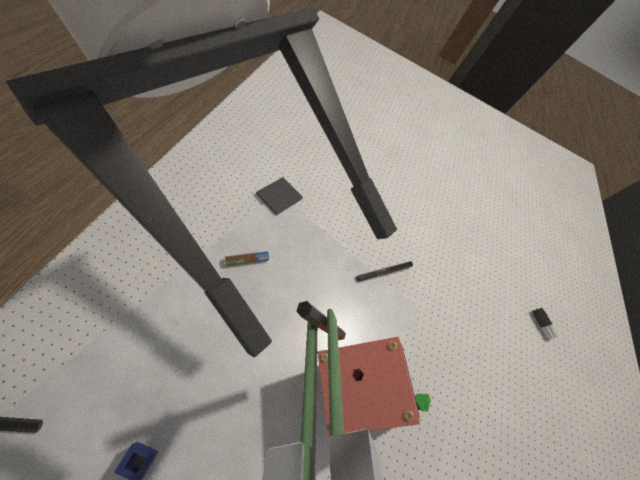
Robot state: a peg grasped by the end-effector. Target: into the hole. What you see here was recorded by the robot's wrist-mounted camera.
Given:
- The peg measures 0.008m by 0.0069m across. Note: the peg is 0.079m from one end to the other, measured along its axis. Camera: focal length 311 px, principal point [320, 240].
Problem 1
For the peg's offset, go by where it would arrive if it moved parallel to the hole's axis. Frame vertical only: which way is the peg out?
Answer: Toward the top
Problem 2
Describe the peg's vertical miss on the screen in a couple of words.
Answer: Too far up
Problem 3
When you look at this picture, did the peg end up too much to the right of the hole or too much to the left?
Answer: left
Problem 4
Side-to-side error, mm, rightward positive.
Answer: -5.9 mm
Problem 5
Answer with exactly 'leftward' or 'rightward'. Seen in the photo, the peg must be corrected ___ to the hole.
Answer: rightward
